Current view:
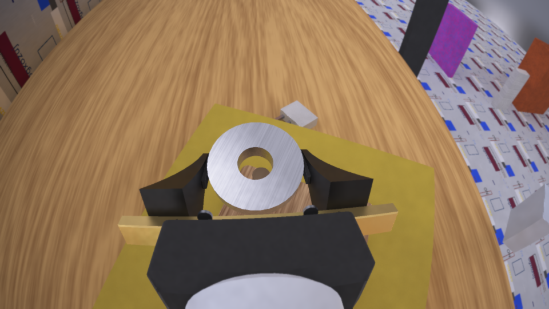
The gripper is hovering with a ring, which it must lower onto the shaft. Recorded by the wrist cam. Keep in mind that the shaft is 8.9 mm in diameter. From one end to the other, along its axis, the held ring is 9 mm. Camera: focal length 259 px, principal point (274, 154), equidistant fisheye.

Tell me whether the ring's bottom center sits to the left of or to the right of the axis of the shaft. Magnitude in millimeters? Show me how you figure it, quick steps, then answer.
Bottom at (255, 171), shaft at (261, 174)
Gap along the axis ≈ 3.6 mm
Pushed straight on, it lands at (255, 174)
Its miss has a component of 5.2 px to the left
Scale that way ≈ 2.0 px/mm
Offset = 5.2 / 2.0 = 2.6 mm
Final answer: 2.6 mm left
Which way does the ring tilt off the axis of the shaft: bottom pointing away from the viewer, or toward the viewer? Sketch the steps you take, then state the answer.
If it were straight, the ring would be seen about 32° from end-on
It's seen about 23° from end-on
Its tail end leans 32 - 23 = 9° toward the viewer, so its bottom points away from the viewer
Final answer: away
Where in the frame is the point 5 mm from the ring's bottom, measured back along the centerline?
(255, 166)
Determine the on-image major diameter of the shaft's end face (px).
18
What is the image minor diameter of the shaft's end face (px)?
15
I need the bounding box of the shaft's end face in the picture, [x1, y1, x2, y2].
[252, 167, 269, 182]
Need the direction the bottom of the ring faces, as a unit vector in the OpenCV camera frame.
[-0.05, 0.45, 0.89]
